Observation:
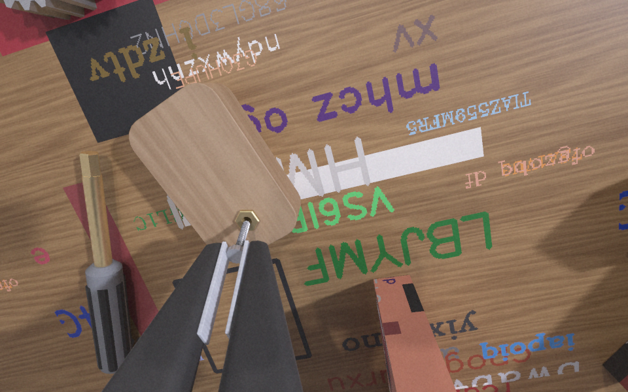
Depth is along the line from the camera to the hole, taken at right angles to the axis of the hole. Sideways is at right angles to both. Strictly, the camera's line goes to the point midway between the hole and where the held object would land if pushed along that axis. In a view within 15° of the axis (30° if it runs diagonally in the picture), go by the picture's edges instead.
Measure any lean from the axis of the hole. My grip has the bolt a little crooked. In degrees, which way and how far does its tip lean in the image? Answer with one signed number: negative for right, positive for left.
9°
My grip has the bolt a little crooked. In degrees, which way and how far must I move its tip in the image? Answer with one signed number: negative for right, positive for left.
-9°
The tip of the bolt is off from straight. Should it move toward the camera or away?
away
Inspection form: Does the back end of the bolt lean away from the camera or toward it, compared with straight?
The back end leans 12° away from the camera.
